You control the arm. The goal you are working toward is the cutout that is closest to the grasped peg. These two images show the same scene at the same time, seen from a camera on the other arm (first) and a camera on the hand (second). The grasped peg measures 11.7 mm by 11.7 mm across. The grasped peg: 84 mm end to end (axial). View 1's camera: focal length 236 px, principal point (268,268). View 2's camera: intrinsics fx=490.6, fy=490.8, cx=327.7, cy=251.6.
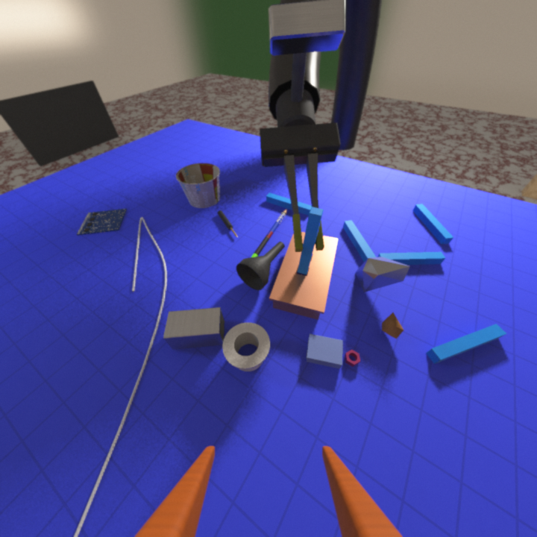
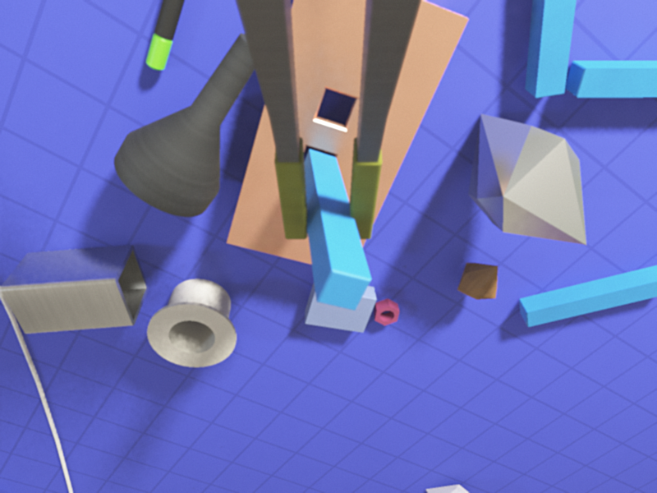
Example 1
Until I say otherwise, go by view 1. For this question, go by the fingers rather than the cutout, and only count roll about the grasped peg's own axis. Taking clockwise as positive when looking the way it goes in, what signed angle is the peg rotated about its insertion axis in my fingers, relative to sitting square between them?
21°
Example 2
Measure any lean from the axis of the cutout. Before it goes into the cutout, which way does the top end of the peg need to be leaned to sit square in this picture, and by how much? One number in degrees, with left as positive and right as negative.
3°
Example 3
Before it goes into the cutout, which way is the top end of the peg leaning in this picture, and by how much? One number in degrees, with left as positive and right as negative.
-3°
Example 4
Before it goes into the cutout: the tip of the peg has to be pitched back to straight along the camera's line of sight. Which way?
Away from the lens
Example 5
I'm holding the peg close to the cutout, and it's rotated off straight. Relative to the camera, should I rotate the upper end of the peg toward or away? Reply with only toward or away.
toward
